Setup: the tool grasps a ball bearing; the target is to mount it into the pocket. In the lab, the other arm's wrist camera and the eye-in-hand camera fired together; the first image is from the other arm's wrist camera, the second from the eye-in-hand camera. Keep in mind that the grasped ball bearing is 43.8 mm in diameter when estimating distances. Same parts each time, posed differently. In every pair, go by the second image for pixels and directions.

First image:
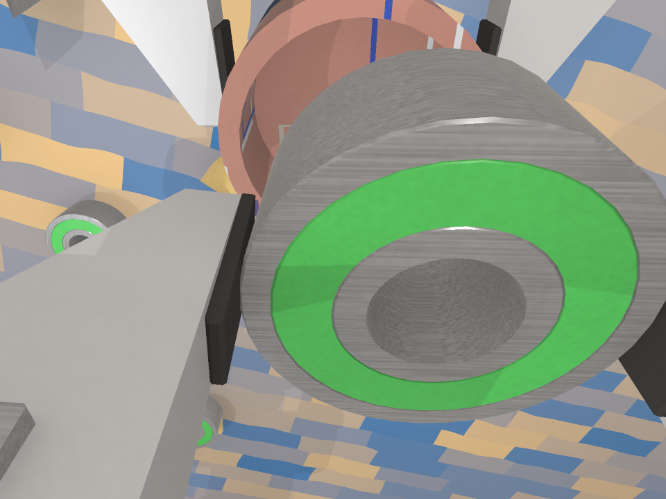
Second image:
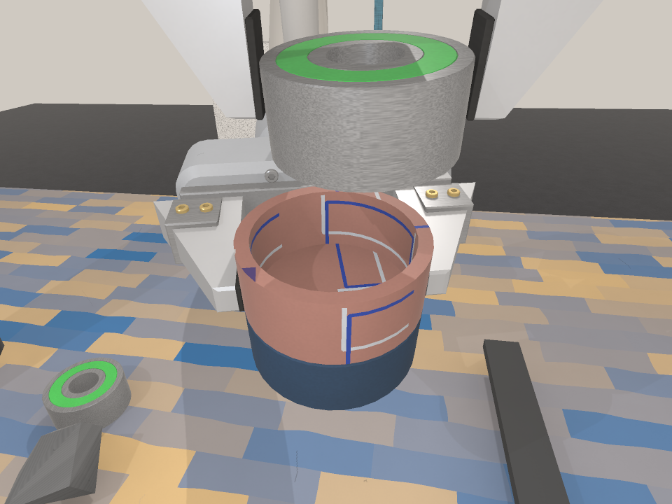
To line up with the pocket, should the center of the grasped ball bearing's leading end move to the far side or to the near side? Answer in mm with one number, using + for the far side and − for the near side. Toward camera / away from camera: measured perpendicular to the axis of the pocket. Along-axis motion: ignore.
-2.8
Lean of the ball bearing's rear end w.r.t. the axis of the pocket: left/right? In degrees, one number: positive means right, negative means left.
-2
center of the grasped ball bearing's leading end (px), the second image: [364, 144]
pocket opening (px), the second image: [333, 234]
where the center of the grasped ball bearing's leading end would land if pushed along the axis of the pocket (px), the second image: [360, 228]
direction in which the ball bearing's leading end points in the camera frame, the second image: [0.04, 0.78, 0.62]
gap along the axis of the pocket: 24.1 mm

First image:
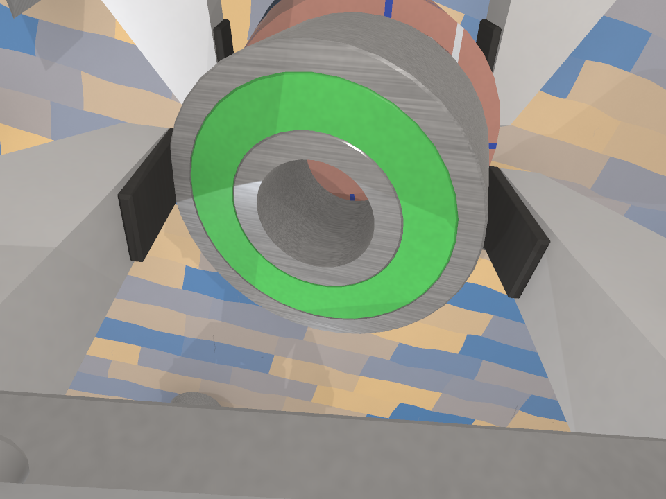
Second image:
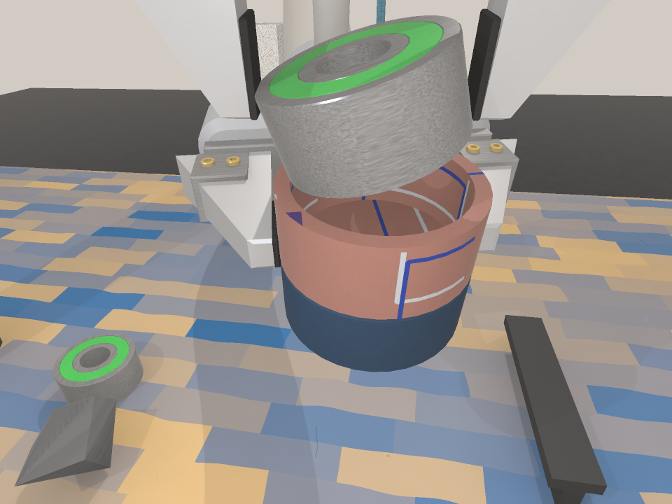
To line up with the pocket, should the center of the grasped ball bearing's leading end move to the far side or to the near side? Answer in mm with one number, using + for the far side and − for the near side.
-2.0
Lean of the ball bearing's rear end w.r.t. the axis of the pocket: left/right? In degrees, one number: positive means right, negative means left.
-17
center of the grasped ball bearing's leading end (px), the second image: [375, 143]
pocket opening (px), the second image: [381, 180]
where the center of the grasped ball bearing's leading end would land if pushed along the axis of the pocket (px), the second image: [372, 175]
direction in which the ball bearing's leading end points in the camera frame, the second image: [0.30, 0.74, 0.60]
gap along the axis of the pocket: 8.6 mm

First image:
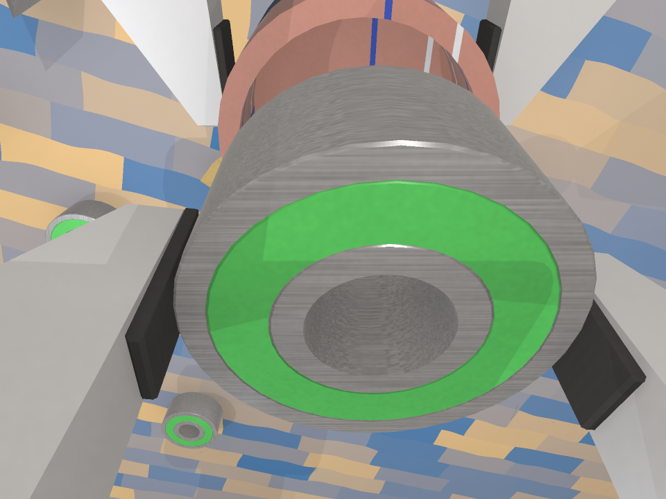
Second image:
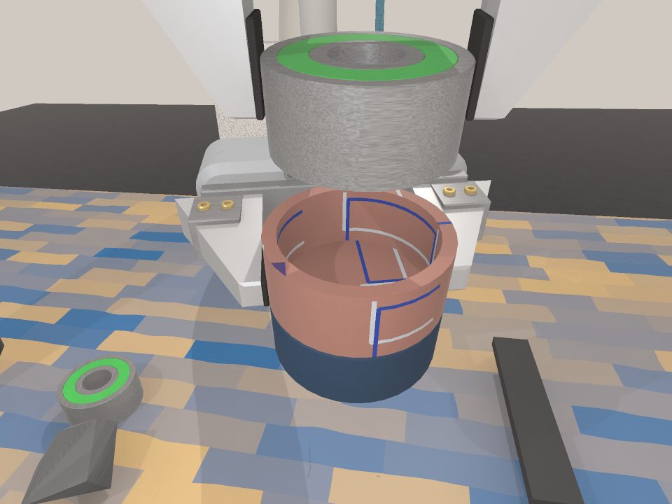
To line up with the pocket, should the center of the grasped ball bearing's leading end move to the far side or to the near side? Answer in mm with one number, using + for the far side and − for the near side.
0.0
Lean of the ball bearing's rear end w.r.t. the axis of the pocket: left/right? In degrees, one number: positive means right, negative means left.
0
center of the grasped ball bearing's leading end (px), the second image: [362, 144]
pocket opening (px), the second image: [358, 229]
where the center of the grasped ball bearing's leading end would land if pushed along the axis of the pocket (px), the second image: [358, 229]
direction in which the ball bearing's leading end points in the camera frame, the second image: [0.00, 0.79, 0.62]
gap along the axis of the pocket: 24.5 mm

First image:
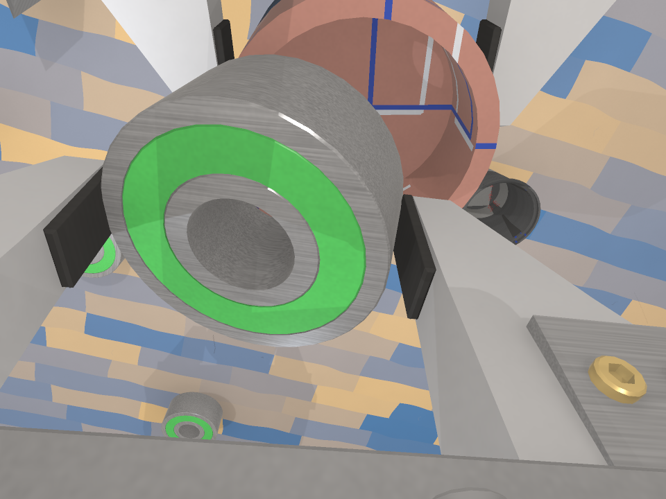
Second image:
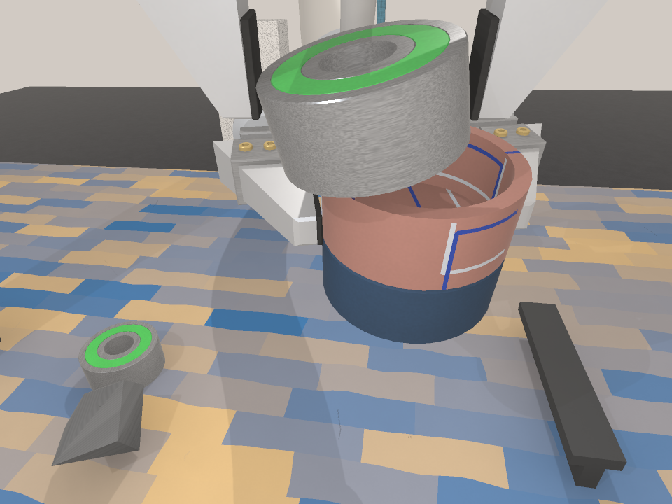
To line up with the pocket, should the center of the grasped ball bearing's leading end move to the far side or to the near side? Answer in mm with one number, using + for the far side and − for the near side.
+7.2
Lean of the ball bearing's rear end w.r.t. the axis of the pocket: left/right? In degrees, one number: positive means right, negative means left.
-13
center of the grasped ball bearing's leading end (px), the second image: [372, 143]
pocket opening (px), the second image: [422, 158]
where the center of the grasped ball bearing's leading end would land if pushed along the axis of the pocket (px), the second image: [371, 168]
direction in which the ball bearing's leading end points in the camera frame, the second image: [0.23, 0.74, 0.63]
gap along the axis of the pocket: 6.8 mm

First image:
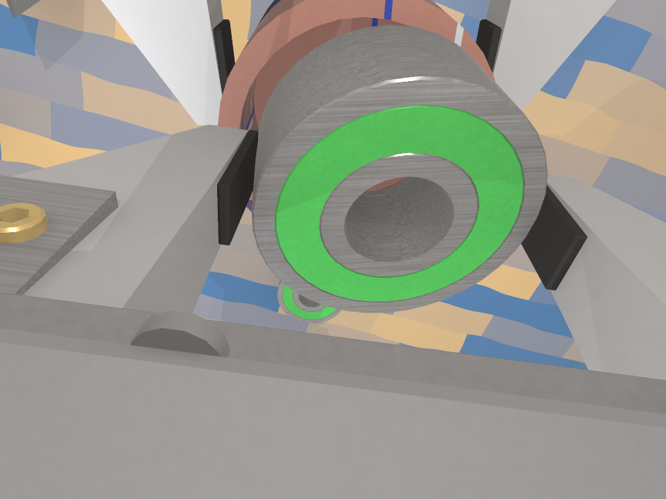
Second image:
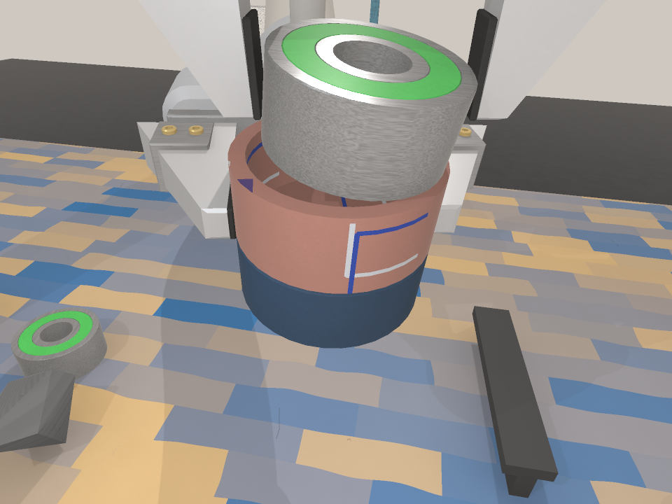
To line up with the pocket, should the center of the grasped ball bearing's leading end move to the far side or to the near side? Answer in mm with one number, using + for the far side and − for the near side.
-0.9
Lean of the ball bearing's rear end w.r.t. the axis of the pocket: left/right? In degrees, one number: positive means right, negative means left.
+5
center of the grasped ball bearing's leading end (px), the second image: [354, 142]
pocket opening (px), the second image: [339, 153]
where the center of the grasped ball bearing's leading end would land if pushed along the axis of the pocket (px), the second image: [353, 152]
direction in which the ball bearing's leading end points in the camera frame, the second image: [-0.15, 0.70, 0.70]
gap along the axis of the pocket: 2.6 mm

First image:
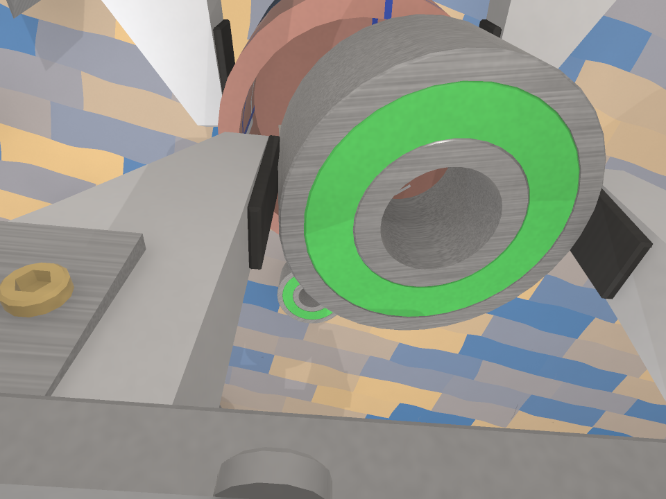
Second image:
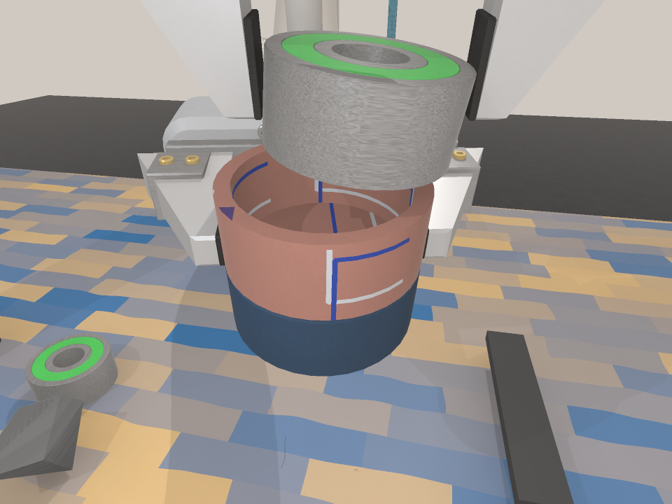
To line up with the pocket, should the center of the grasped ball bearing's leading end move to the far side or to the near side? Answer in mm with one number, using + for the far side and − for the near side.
-3.0
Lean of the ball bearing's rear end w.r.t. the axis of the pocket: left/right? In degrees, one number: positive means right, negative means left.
+5
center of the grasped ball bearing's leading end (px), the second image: [356, 144]
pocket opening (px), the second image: [324, 179]
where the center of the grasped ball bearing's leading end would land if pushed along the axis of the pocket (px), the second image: [354, 174]
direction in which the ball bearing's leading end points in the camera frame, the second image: [-0.11, 0.80, 0.59]
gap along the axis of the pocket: 7.8 mm
